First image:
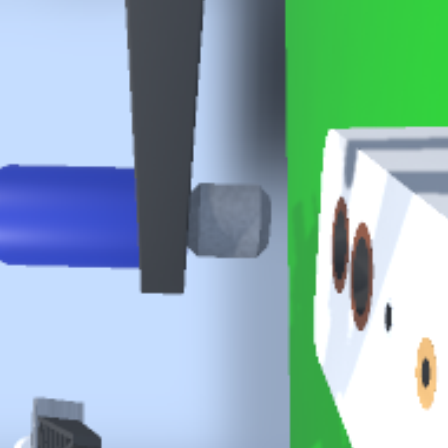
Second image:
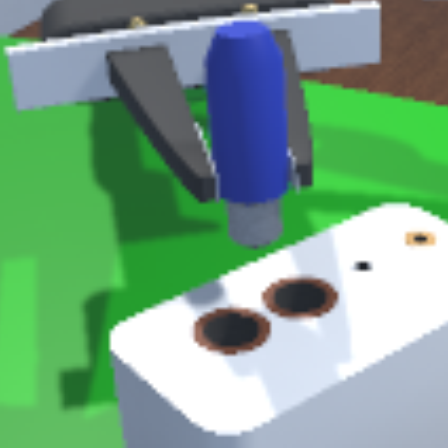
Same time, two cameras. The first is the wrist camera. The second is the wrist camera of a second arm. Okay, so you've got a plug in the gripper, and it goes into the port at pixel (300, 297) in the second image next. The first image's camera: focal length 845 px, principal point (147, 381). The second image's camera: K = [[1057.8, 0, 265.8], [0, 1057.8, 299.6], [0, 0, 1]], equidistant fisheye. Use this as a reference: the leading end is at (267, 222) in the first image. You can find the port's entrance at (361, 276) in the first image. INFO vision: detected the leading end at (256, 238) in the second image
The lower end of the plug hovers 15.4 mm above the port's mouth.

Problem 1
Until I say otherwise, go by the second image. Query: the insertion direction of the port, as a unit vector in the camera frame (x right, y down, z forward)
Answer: [0.03, 0.82, 0.57]
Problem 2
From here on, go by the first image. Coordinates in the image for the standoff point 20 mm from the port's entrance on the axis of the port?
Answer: (243, 278)
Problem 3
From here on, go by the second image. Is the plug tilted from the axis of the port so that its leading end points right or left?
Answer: right
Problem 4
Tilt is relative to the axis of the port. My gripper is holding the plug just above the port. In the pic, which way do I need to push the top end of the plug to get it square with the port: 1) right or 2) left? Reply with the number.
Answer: 1
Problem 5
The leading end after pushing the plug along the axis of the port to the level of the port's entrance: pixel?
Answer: (258, 292)
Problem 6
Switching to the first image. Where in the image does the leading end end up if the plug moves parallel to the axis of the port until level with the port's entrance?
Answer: (357, 220)
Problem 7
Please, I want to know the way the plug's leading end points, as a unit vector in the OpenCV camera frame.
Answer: [1.00, 0.03, -0.03]
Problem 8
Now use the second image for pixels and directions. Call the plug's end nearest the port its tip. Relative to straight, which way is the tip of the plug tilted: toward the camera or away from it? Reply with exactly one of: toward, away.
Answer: toward
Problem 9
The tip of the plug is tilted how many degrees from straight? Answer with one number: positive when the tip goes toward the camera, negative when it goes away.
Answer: +2°
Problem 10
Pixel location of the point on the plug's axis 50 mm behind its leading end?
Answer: (242, 38)
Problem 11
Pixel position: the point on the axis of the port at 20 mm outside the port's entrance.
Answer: (299, 226)
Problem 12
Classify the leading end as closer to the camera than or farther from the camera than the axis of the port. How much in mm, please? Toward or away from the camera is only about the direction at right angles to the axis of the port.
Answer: farther, 2.4 mm
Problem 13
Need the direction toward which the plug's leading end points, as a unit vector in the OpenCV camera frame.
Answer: [0.06, 0.84, 0.54]
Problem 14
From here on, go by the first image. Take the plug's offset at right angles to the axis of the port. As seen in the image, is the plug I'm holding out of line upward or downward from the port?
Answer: upward
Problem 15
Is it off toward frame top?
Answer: Yes
